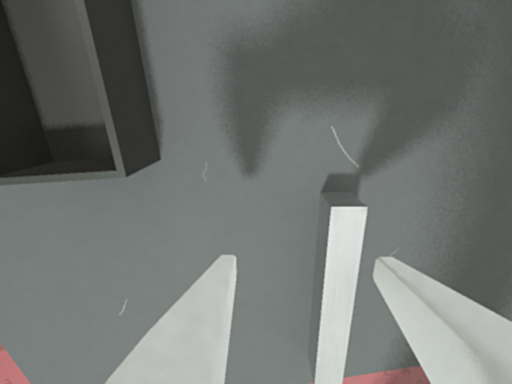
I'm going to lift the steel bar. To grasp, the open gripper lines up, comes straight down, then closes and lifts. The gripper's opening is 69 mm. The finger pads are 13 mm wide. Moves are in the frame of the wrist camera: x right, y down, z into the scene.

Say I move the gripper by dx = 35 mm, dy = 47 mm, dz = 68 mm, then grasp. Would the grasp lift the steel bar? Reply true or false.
true

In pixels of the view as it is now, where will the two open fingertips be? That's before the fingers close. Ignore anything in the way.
(288, 299) and (377, 300)
